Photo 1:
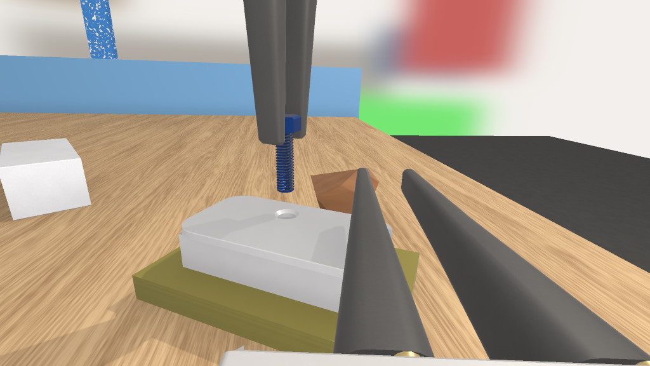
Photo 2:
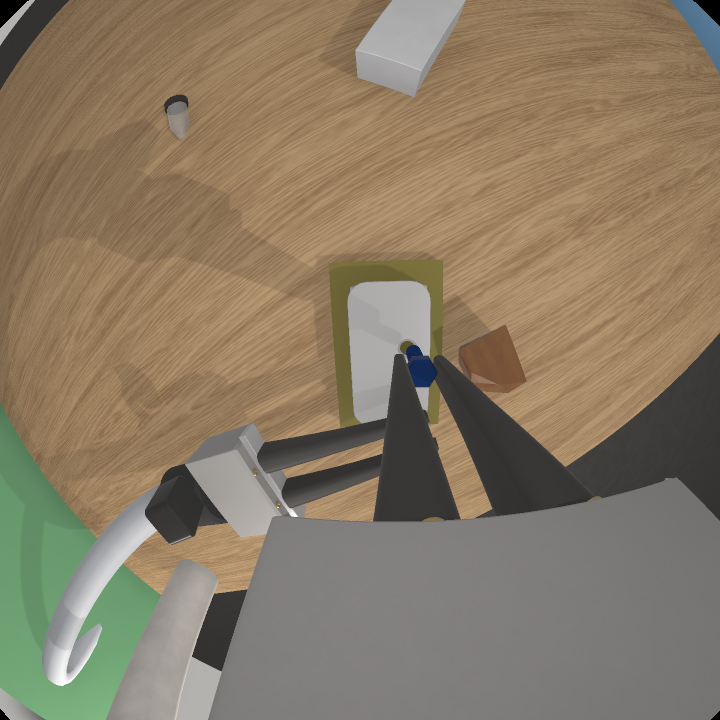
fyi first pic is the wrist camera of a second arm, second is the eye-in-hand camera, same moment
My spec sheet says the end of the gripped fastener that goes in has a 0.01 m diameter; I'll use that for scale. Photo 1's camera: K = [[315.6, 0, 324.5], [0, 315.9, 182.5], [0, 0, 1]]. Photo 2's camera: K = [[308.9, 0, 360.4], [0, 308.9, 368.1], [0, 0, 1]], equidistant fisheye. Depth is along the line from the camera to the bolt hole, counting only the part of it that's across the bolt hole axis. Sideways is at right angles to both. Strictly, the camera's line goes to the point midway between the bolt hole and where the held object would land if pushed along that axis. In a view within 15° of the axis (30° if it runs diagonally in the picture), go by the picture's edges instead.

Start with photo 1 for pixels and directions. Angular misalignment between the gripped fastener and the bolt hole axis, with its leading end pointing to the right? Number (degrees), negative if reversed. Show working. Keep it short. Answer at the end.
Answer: Leading end at (285, 189)
20 mm back along its center line: (284, 156)
If it were straight, that would be at (285, 155)
The difference has a component of 0.4 px to the left
At about 1.83 px/mm, that's 0.4 / 1.83 = 0.2 mm
Its tail end leans asin(0.2 / 20) = 1° that way, so its leading end points to the right
So: 1
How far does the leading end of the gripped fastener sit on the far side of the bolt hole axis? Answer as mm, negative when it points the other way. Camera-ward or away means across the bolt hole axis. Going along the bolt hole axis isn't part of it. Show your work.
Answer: Photo 1: leading end at (285, 189), bolt hole at (286, 214)
Photo 2: leading end at (413, 351), bolt hole at (407, 348)
Let g be the gap along the axis, d the offset away from photo 1's camera, and s the offset to the right in photo 1
s ≈ -0.5 mm
In photo 1 it looks 13.7 mm out along the axis: 0.91 g + 0.41 d = 13.7
In photo 2 it looks 2.6 mm across the axis (right is positive): 0.99 d + 0.1 s = 2.6
Solving: g = 13.8 mm, d = 2.7 mm
So: 2.7
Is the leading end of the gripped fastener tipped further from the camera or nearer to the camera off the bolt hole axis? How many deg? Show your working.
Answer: If it were straight, the gripped fastener would be seen about 70° from end-on
It's seen about 69° from end-on
Its tail end leans 70 - 69 = 1° nearer to the camera, so its leading end points further from the camera
So: further, 1 deg
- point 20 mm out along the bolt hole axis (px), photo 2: (411, 357)
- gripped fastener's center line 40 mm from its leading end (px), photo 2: (421, 373)
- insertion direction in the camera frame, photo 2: [0.03, -0.33, 0.94]
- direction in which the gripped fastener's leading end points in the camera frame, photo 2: [0.05, -0.33, 0.94]
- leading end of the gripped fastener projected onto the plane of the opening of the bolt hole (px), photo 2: (410, 346)
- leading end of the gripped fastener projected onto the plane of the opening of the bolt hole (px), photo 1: (285, 212)
